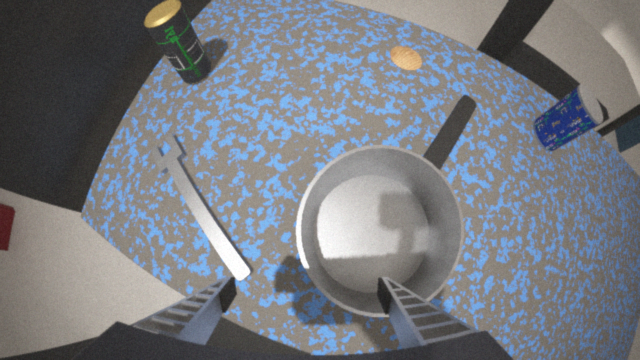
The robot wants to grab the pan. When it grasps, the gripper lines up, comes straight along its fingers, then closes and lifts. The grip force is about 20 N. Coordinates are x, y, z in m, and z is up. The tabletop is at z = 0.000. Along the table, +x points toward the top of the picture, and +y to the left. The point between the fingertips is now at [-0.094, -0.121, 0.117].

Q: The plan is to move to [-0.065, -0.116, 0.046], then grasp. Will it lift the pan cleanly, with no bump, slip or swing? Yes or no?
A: No

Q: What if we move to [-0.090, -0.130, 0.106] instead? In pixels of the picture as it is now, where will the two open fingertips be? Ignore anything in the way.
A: [252, 278] and [386, 277]

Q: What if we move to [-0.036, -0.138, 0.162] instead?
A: [243, 188] and [422, 186]

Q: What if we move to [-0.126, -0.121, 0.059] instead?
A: [256, 310] and [363, 311]

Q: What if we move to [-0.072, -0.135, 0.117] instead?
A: [255, 255] and [396, 253]

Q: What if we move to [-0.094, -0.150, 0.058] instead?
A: [288, 278] and [393, 275]

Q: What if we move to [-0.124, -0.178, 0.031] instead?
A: [319, 304] and [411, 298]

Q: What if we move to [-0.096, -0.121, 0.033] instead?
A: [262, 276] and [358, 276]

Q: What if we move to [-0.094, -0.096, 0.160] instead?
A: [172, 288] and [347, 300]
